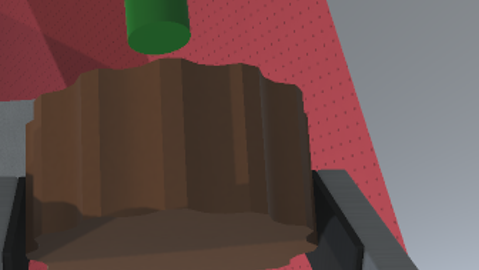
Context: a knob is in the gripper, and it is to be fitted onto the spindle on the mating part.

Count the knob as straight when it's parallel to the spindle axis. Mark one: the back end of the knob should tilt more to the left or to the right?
right

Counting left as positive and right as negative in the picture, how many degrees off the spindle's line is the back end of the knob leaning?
3°

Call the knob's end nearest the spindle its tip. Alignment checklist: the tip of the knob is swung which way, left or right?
right

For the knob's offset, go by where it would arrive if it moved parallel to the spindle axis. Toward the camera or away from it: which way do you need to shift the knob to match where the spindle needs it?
Toward

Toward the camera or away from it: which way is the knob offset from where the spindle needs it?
Away

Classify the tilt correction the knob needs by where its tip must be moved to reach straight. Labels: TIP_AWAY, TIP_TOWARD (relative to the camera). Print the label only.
TIP_AWAY
